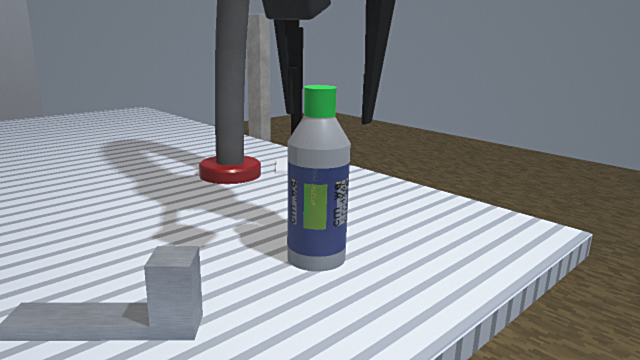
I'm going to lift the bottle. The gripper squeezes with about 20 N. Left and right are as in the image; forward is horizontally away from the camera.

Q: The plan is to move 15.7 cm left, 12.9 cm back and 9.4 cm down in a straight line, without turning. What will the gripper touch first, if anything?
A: The bottle
